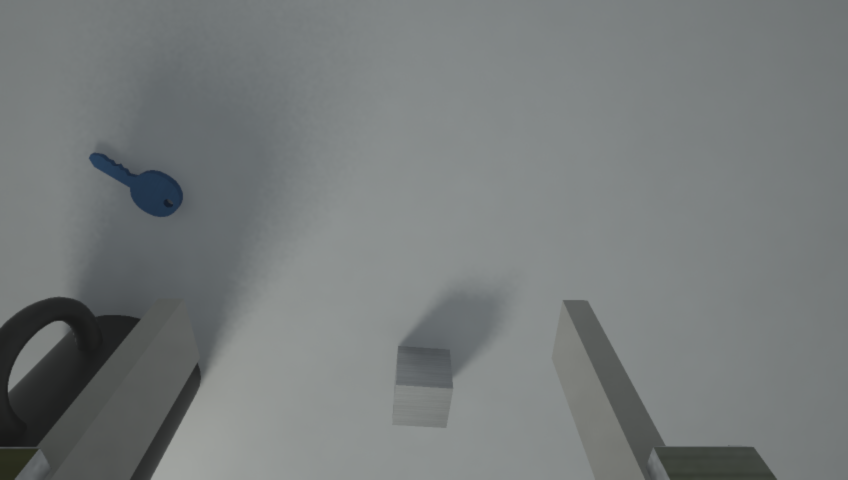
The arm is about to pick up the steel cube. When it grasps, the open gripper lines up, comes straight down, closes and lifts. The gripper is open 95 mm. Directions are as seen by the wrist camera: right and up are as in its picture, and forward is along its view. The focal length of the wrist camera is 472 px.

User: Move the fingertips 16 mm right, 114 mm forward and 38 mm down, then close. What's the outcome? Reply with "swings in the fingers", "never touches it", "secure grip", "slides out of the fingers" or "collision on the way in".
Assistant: secure grip
